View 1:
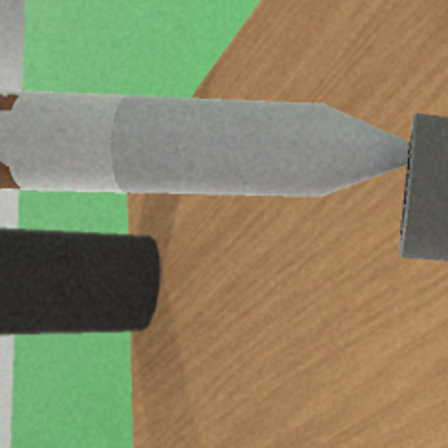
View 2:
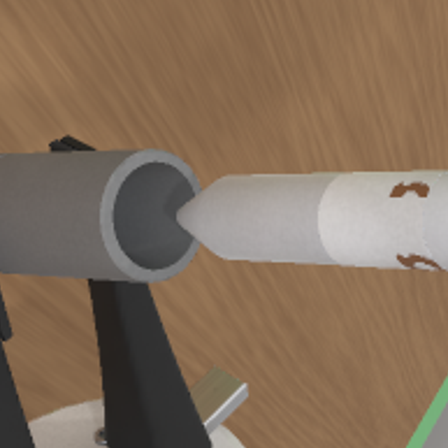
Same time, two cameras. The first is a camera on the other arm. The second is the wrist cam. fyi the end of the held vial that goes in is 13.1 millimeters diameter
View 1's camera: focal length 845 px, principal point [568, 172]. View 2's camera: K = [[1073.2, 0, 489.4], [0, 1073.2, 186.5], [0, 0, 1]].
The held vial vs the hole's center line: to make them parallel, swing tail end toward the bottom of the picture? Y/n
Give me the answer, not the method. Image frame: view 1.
No

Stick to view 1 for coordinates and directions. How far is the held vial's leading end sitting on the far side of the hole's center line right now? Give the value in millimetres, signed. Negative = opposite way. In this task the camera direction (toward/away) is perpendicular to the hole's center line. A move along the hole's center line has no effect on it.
-3

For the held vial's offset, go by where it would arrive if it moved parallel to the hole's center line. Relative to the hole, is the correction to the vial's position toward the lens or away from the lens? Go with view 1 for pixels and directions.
Away from the lens

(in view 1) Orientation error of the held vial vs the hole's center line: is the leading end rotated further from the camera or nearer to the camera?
Nearer

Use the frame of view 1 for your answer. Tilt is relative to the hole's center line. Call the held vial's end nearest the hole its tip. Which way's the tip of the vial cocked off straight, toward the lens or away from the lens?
Toward

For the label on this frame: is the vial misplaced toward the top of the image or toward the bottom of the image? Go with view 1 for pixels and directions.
Top

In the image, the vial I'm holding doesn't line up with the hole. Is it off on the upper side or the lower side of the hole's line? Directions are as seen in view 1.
upper
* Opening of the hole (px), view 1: [406, 184]
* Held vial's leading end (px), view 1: [407, 153]
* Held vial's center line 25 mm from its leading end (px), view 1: [223, 147]
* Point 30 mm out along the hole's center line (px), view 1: [186, 163]
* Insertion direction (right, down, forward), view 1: [0.97, 0.10, 0.21]
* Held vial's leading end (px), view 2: [184, 216]
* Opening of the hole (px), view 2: [157, 215]
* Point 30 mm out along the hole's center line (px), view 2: [302, 218]
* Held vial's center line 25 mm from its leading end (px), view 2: [292, 218]
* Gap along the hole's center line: 0 mm
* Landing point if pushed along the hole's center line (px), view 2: [183, 216]
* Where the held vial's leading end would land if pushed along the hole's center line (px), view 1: [410, 153]
